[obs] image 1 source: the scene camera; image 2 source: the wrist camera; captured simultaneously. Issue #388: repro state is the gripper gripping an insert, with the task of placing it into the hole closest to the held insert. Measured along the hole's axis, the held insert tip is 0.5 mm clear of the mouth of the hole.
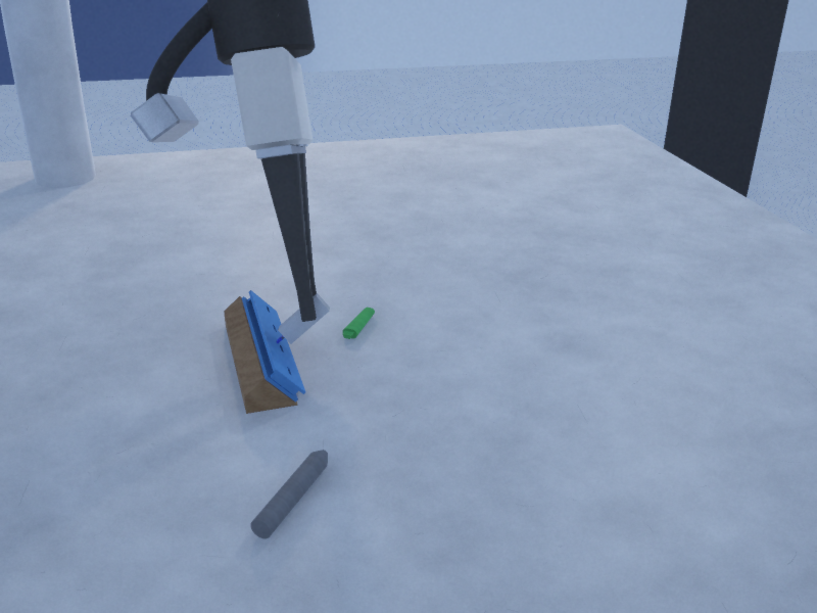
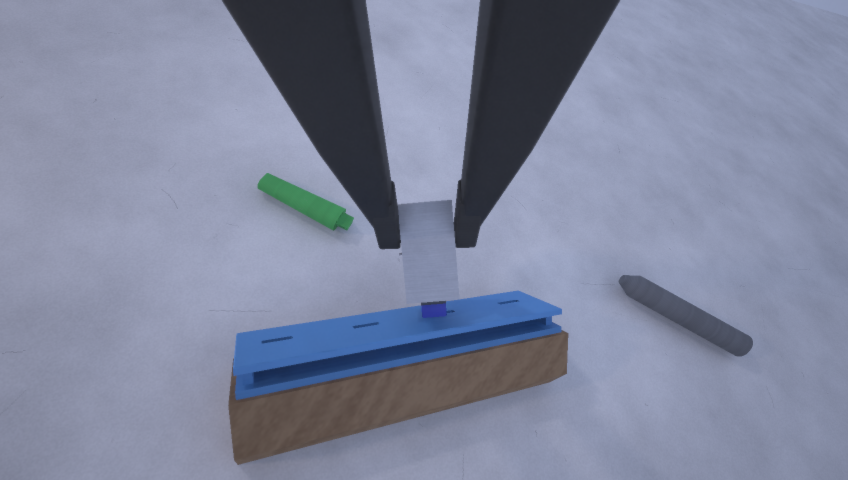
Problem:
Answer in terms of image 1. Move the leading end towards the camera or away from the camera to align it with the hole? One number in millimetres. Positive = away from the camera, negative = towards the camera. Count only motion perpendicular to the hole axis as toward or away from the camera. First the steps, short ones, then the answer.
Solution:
Image 1: leading end at [277, 341], hole at [281, 348]
Image 2: leading end at [434, 316], hole at [442, 312]
Let g be the gap along the axis, d the offset away from image 1's camera, and s the offset downward in image 1
s ≈ -5.7 mm
In image 1 it looks 1.2 mm out along the axis: 0.97 g + 0.25 d = 1.2
In image 2 it looks -3.2 mm across the axis (right is positive): -1.0 d + 0.05 s = -3.2
Solving: g = 0.5 mm, d = 2.9 mm
So: -2.9

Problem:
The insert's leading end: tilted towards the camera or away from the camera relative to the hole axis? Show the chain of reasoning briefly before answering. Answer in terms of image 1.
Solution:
If it were straight, the insert would be seen about 76° from end-on
It's seen about 80° from end-on
Its rear end leans 80 - 76 = 4° away from the camera, so its leading end points towards the camera
So: Towards

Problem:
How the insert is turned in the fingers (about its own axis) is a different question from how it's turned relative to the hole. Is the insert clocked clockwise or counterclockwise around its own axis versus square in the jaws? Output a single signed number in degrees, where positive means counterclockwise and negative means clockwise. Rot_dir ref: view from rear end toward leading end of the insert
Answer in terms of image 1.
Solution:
0

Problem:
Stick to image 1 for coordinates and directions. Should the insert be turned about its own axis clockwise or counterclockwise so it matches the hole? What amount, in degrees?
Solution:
Counterclockwise, 23 degrees
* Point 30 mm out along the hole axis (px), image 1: [311, 320]
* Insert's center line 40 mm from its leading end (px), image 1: [318, 305]
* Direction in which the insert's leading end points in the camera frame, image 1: [-0.76, 0.65, 0.03]
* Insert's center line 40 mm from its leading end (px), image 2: [425, 213]
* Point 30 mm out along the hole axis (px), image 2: [441, 239]
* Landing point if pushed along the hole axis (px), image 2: [434, 317]
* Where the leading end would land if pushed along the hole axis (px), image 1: [276, 342]
